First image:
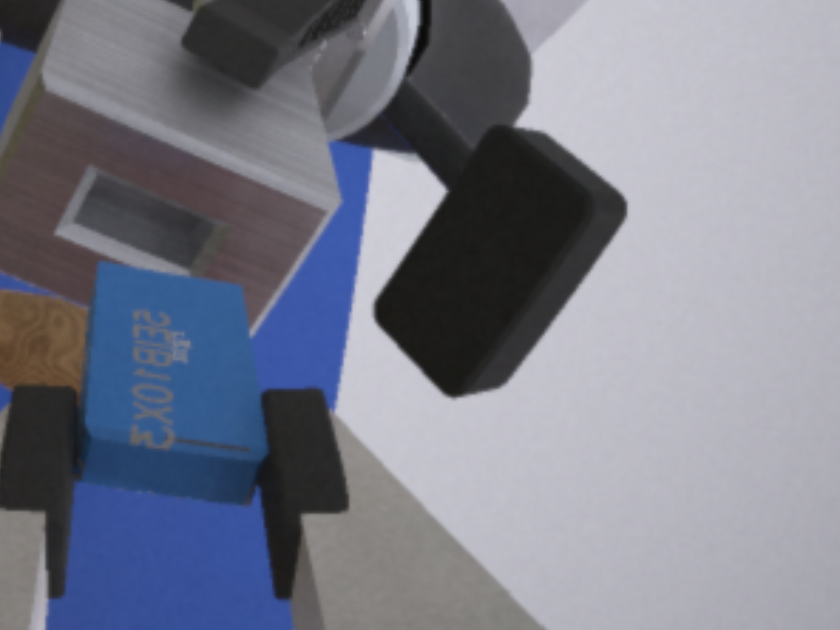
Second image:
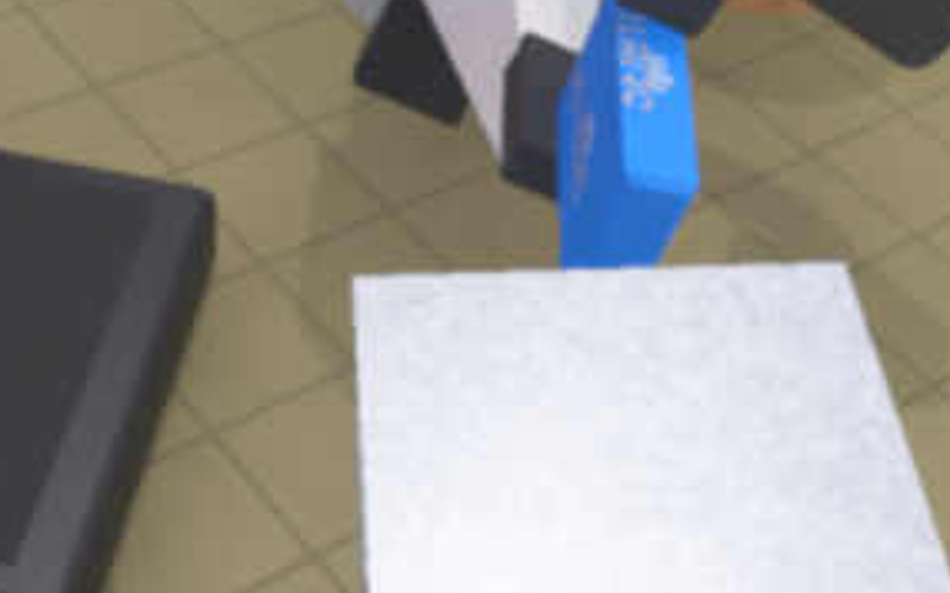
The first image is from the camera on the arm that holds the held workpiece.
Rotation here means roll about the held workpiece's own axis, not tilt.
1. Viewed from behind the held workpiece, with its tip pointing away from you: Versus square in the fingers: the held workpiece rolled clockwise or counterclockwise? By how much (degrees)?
Clockwise, 10.3 degrees

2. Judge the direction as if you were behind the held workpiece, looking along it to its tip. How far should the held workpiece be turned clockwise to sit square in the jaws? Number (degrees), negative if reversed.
-10.3

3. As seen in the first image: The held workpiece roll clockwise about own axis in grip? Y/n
Yes

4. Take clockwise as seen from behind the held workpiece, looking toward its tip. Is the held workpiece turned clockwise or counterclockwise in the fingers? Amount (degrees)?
Clockwise, 10.3 degrees
